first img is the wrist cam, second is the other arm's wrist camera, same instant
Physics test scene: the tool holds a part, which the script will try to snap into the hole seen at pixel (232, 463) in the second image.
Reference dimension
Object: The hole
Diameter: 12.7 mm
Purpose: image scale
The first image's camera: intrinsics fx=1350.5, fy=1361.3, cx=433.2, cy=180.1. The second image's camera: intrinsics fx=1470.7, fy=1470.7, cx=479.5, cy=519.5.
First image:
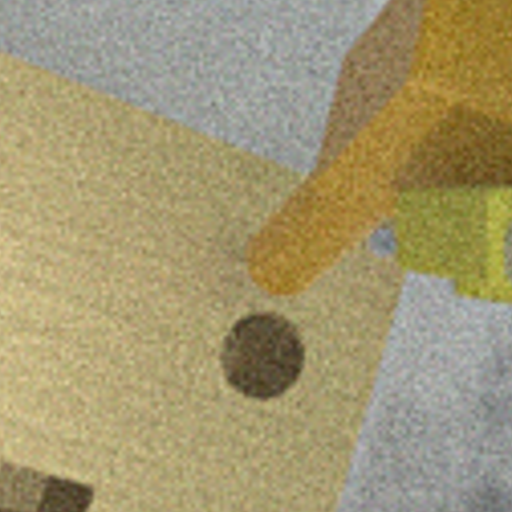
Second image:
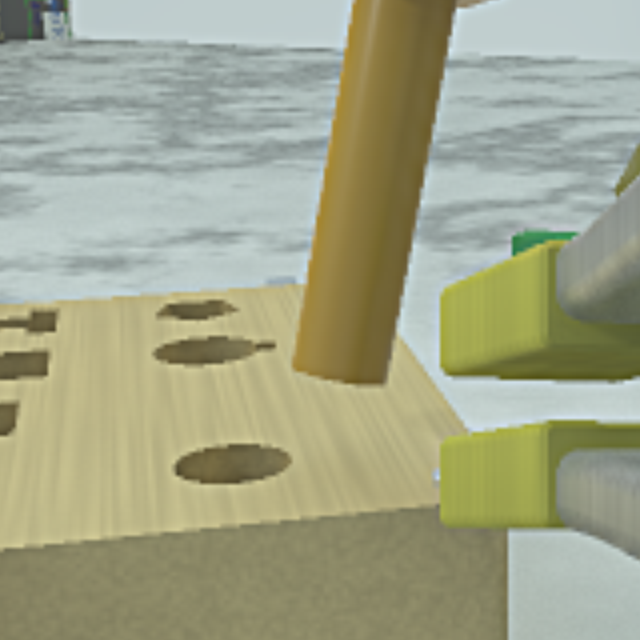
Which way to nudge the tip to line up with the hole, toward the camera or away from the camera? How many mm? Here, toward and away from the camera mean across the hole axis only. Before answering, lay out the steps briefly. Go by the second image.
The second image: tip at (339, 375), hole at (232, 463)
The first image: tip at (282, 260), hole at (263, 355)
Let g be the gap along the axis, d the offset away from the second image's camera, and s the offset to the right in the second image
s ≈ 12.2 mm
In the second image it looks 8.8 mm out along the axis: 0.94 g + 0.33 d - 0.01 s = 8.8
In the first image it looks 1.5 mm out along the axis: 0.33 g - 0.89 d + 0.31 s = 1.5
Solving: g = 7.6 mm, d = 5.4 mm
=> 5.4 mm toward

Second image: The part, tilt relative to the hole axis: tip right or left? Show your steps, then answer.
Tip at (339, 375)
30 mm back along its center line: (388, 98)
If it were straight, that would be at (323, 94)
The difference has a component of 66.5 px right
At about 9.59 px/mm, that's 66.5 / 9.59 = 6.9 mm
Its tail end leans asin(6.9 / 30) = 13° that way, so its tip points left
=> Left

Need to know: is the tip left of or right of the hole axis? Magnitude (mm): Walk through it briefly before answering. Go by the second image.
Tip at (339, 375), hole at (232, 463)
Gap along the axis ≈ 7.6 mm
Pushed straight in, it lands at (342, 440)
Its miss has a component of 111.2 px right
Scale that way ≈ 9.15 px/mm
Offset = 111.2 / 9.15 = 12.2 mm
=> 12.2 mm right

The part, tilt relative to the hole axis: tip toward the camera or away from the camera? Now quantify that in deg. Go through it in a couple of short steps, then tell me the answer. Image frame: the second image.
If it were straight, the part would be seen about 74° from end-on
It's seen about 82° from end-on
Its tail end leans 82 - 74 = 8° away from the camera, so its tip points toward the camera
=> 8° toward
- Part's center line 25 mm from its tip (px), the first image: (343, 198)
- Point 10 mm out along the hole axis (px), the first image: (287, 357)
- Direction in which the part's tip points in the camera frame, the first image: [-0.40, 0.35, 0.85]
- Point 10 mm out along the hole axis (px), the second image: (225, 374)
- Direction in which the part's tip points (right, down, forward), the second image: [-0.19, 0.96, 0.21]
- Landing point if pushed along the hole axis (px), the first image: (264, 262)

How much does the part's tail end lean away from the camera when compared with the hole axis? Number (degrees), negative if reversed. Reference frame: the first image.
-1
